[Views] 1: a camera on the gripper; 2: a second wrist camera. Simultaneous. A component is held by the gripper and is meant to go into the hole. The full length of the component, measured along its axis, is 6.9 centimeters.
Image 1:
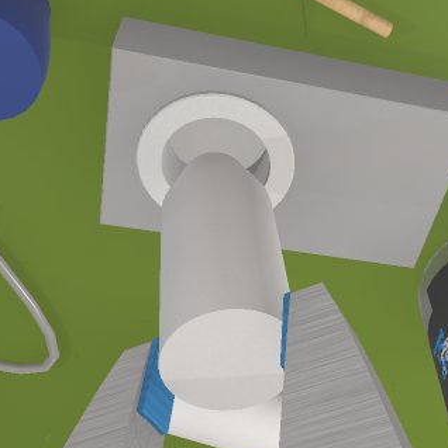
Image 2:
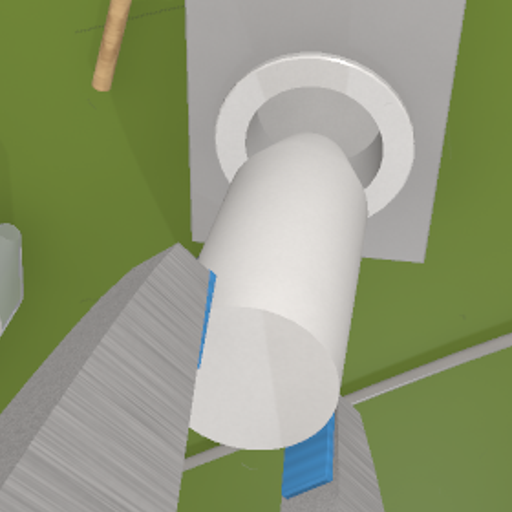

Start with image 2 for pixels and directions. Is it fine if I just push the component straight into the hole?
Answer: Not yet. Swing the component's tail end 3° right and 4° farther from the camera, pivoting on its tip. Then push it straight in.
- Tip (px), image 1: (214, 179)
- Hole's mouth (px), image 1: (216, 165)
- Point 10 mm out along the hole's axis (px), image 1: (214, 185)
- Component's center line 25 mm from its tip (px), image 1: (219, 233)
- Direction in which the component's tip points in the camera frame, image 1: [-0.16, -0.60, 0.79]
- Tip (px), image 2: (309, 169)
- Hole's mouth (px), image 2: (314, 148)
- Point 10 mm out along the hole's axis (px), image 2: (310, 173)
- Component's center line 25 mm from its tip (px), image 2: (291, 230)
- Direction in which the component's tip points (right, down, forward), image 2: [0.08, -0.53, 0.85]
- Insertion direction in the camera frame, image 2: [0.04, -0.60, 0.80]
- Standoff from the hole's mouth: 7.8 mm
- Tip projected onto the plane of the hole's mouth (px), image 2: (312, 149)
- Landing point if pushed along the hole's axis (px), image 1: (215, 164)
